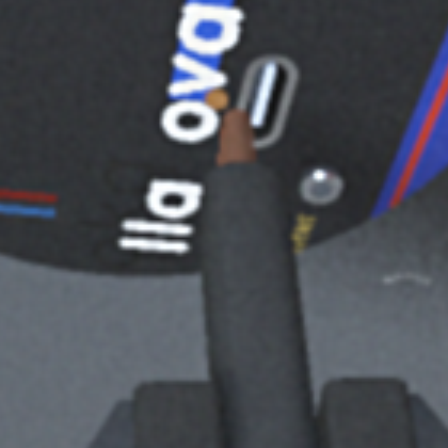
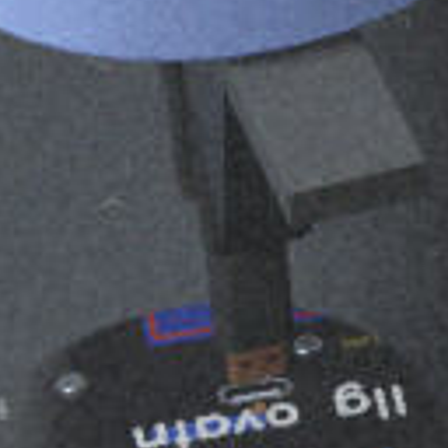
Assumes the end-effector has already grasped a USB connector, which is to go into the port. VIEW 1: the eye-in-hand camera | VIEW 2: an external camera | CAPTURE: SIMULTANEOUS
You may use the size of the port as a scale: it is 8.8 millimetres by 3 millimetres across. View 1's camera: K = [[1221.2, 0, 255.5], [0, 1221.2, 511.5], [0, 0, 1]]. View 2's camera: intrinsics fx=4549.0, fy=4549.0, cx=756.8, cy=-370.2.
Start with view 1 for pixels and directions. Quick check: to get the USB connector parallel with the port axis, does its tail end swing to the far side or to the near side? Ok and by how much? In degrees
0°
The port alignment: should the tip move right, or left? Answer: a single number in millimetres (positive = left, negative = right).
-2.9
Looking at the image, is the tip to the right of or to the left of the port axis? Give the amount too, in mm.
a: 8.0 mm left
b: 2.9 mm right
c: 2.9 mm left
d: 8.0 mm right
c
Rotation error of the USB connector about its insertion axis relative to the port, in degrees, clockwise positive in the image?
-8
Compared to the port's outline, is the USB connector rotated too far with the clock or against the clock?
against
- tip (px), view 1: (234, 144)
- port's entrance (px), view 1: (264, 102)
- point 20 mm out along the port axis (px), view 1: (283, 282)
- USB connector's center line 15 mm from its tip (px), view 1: (248, 282)
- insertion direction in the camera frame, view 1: [-0.07, -0.87, 0.48]
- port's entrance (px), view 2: (255, 390)
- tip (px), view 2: (258, 375)
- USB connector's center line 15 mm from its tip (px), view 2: (249, 289)
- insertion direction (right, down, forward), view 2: [0.02, 0.87, 0.50]
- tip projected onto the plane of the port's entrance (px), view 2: (261, 403)
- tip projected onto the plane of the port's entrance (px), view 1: (231, 102)
